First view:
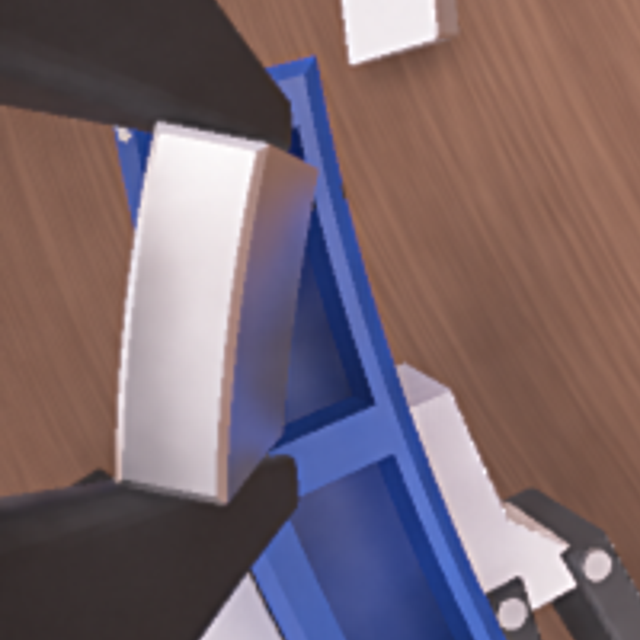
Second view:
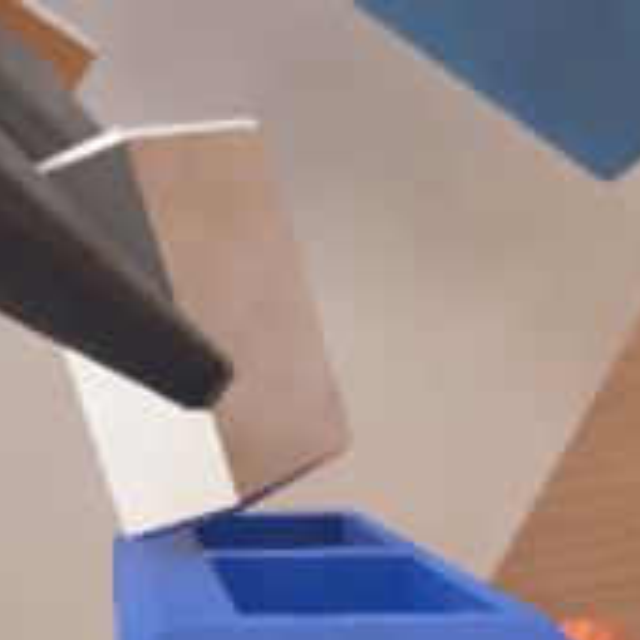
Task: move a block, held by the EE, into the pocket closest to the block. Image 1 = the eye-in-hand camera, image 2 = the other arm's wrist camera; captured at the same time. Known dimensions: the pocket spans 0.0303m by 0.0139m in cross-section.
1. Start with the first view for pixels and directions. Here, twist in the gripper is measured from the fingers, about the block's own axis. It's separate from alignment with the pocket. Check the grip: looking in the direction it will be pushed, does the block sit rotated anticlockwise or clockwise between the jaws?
It sits rotated clockwise between the jaws.
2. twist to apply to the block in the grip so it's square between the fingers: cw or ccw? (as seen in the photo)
ccw
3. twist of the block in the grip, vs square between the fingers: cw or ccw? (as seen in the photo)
cw
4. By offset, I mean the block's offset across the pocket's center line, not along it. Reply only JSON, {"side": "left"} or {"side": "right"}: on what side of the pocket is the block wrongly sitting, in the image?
{"side": "left"}
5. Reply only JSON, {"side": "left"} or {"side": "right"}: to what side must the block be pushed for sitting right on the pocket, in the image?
{"side": "right"}
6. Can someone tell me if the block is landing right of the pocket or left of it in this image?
It's landing left of it.
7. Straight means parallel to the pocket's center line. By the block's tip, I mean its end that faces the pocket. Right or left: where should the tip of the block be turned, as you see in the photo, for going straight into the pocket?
left
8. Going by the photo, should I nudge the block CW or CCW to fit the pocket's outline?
Nudge it 27.2° CCW.
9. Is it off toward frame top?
No
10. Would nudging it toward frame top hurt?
No
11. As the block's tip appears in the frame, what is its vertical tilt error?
Tip tilted up
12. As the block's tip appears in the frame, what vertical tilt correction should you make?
Tip tilted down
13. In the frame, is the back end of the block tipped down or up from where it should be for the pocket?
down
